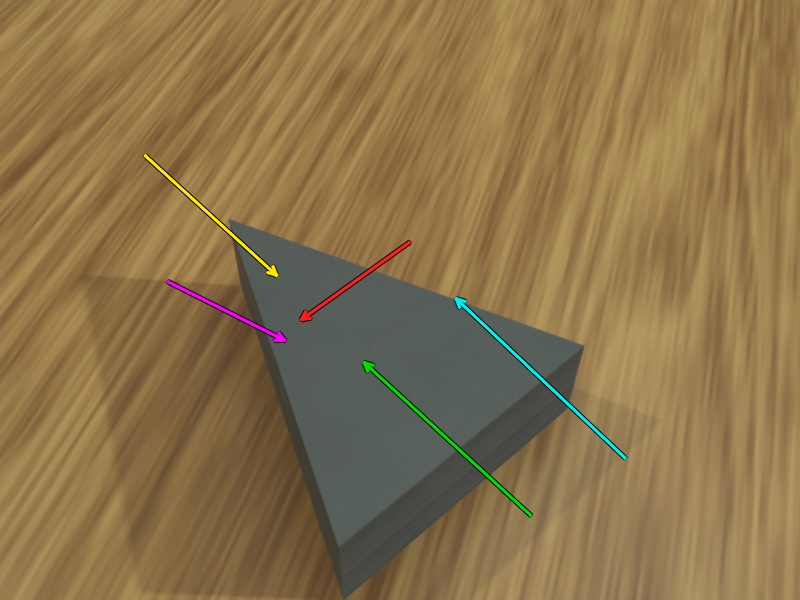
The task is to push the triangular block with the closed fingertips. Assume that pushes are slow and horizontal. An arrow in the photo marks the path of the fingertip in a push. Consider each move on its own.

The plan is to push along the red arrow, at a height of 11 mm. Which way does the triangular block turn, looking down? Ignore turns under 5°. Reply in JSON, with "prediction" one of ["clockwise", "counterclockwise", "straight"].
{"prediction": "counterclockwise"}

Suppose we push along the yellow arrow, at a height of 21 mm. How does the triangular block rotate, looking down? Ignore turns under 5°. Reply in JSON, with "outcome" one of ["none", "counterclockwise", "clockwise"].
{"outcome": "none"}
